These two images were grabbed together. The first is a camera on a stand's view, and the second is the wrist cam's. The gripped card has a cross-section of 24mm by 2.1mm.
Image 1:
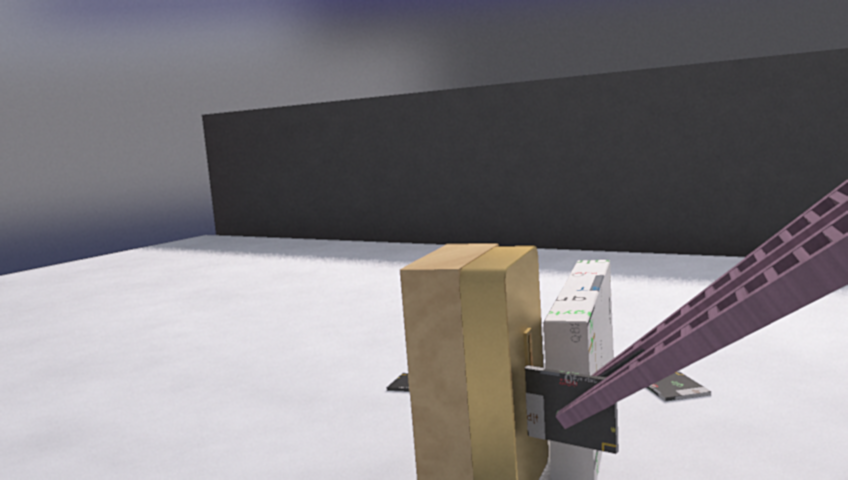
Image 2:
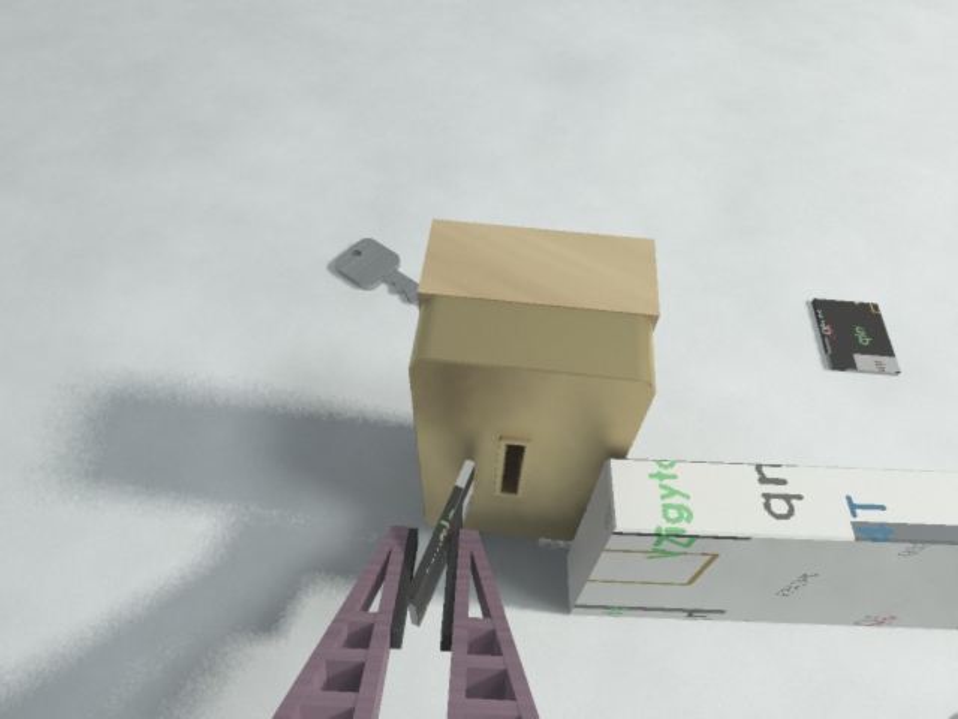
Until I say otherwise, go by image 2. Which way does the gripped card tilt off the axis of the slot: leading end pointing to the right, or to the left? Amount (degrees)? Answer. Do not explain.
right, 16 degrees
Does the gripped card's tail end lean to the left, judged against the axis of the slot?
yes
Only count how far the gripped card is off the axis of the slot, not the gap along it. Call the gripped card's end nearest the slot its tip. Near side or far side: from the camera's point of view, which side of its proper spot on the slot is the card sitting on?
Far side
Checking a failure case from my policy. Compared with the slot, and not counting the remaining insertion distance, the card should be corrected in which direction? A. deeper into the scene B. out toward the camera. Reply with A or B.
B
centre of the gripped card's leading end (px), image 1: [527, 400]
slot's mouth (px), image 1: [531, 370]
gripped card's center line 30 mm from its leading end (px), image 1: [610, 415]
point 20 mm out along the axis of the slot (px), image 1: [589, 373]
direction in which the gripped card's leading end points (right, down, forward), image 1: [-0.80, -0.04, 0.60]
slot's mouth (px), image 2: [511, 471]
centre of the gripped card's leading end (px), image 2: [469, 482]
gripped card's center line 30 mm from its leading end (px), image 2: [416, 603]
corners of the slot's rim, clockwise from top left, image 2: [507, 444], [524, 446], [516, 494], [501, 493]
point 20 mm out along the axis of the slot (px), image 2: [504, 557]
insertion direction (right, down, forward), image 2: [0.10, -0.81, 0.58]
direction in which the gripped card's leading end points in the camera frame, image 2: [0.37, -0.75, 0.54]
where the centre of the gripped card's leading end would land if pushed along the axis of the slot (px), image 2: [469, 480]
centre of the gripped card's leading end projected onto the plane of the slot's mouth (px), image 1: [526, 400]
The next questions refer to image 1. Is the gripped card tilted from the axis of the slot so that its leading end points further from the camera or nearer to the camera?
further
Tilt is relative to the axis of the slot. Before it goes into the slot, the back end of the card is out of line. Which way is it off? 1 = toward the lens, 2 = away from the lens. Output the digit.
1
